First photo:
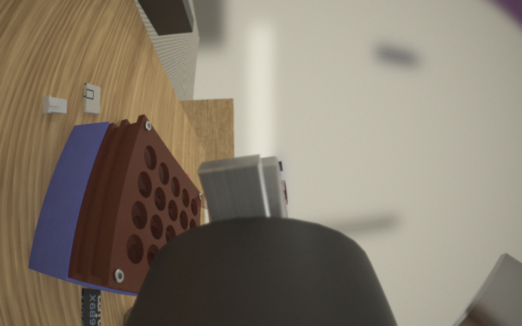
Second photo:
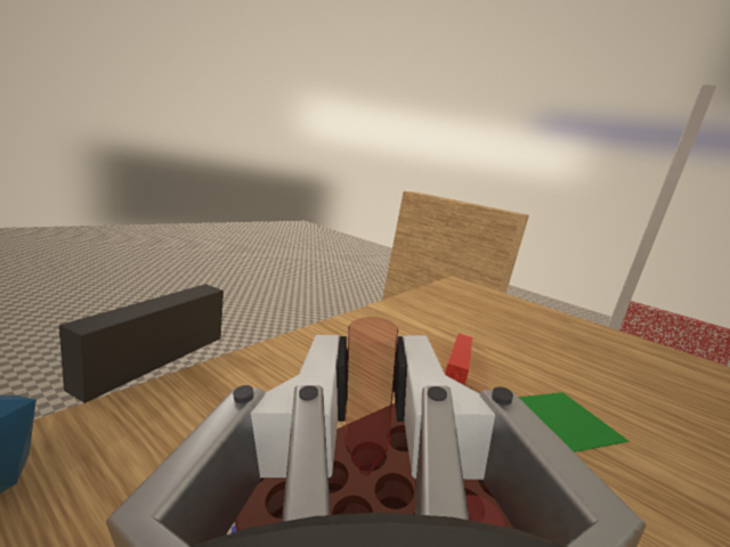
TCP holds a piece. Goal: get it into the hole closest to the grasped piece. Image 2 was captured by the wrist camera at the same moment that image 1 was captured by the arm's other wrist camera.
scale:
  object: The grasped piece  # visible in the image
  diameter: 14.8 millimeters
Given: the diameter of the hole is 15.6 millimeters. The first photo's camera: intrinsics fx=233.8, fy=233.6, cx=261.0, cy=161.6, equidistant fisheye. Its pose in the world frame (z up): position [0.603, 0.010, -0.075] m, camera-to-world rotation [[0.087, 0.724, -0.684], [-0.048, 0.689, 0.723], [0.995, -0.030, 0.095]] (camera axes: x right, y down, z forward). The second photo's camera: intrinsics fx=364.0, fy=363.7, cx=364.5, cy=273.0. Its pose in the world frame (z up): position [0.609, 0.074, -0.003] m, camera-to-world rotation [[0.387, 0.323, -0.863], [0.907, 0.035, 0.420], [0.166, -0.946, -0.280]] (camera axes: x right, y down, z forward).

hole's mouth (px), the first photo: (160, 198)
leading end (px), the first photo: (193, 201)
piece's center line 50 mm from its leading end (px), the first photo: (274, 193)
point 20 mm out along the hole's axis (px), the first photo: (188, 196)
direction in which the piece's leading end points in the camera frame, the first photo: [-0.99, 0.11, 0.03]
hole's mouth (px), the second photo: (352, 514)
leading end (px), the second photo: (365, 471)
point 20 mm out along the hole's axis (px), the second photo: (352, 476)
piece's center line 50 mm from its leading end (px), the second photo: (372, 349)
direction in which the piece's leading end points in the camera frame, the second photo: [-0.04, 0.93, 0.36]
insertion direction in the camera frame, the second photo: [0.00, 0.93, 0.38]
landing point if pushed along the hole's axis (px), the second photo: (365, 513)
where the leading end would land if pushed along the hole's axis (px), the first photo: (163, 204)

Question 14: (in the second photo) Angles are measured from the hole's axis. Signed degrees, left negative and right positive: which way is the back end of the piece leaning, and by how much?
+2°

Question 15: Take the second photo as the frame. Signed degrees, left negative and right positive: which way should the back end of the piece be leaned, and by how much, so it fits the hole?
-2°

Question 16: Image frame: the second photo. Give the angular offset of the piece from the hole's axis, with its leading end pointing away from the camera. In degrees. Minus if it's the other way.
-1

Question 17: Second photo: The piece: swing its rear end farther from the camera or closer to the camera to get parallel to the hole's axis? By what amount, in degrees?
closer, 1°
